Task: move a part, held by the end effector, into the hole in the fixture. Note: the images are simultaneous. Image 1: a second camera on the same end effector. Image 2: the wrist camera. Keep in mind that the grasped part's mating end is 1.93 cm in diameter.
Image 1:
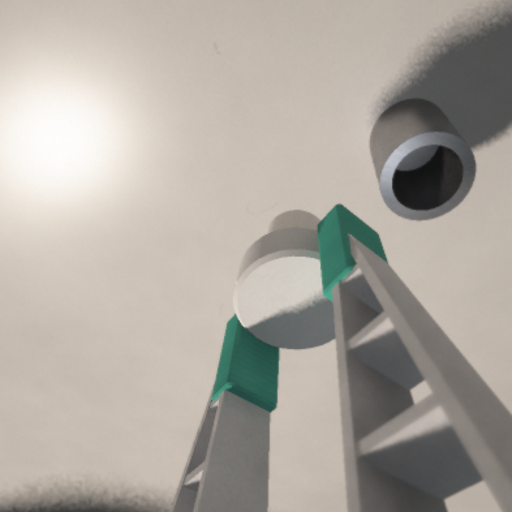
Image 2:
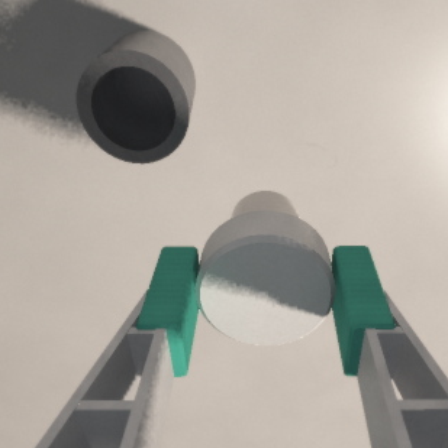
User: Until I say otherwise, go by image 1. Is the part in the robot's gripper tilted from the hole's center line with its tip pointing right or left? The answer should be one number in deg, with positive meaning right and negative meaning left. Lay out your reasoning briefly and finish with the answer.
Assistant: Tip at [296, 238]
20 mm back along its center line: [296, 280]
If it were straight, that would be at [293, 284]
The difference has a component of 4.3 px right
At about 4.21 px/mm, that's 4.3 / 4.21 = 1.0 mm
Its rear end leans asin(1.0 / 20) = 3° that way, so its tip points left
So: -3
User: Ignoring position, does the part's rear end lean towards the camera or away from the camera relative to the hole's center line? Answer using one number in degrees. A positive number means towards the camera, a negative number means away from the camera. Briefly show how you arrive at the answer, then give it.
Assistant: If it were straight, the part would be seen about 32° from end-on
It's seen about 29° from end-on
Its rear end leans 32 - 29 = 3° towards the camera, so its tip points away from the camera
So: 3
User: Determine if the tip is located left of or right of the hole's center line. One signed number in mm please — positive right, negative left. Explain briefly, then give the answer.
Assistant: Tip at [296, 238], hole at [427, 179]
Gap along the axis ≈ 17.1 mm
Pushed straight in, it lands at [298, 208]
Its miss has a component of 131.6 px left
Scale that way ≈ 3.48 px/mm
Offset = 131.6 / 3.48 = 37.8 mm
So: -37.8
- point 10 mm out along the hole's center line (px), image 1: [434, 195]
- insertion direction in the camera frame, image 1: [0.04, -0.65, 0.76]
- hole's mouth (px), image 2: [133, 110]
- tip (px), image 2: [265, 222]
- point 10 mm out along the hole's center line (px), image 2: [126, 123]
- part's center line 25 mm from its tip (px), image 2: [265, 282]
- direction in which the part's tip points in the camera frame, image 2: [0.00, -0.60, 0.80]
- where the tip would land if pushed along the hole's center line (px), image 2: [260, 192]
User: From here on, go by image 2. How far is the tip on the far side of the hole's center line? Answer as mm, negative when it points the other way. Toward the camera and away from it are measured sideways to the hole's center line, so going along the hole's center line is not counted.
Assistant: 16.2
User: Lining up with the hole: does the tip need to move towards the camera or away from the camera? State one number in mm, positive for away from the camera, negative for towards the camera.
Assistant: -16.2
